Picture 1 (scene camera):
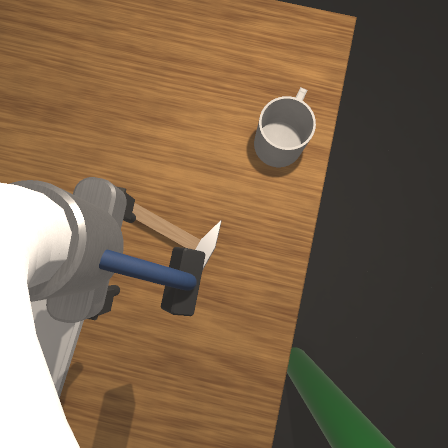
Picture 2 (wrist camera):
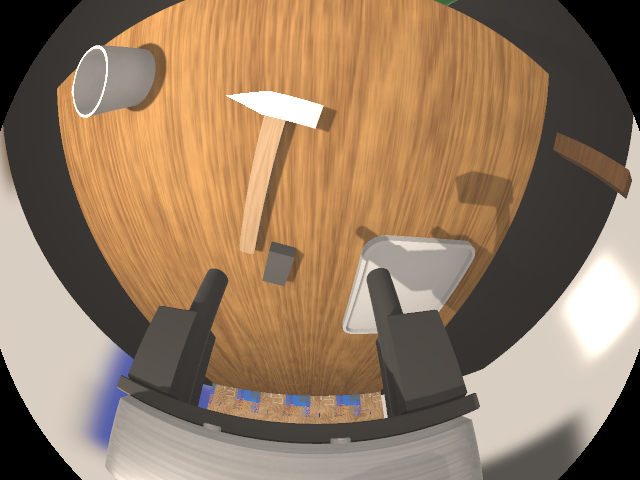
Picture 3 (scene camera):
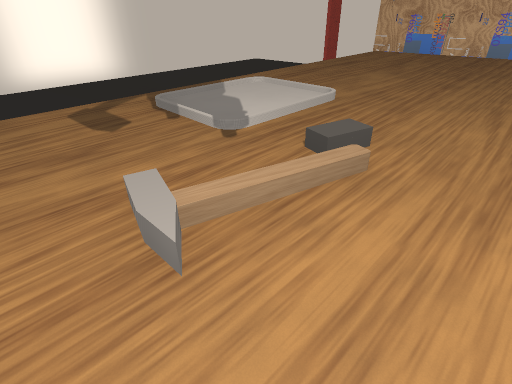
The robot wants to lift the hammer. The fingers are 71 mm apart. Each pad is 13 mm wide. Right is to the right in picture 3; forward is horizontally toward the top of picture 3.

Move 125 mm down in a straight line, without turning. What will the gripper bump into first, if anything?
Nothing
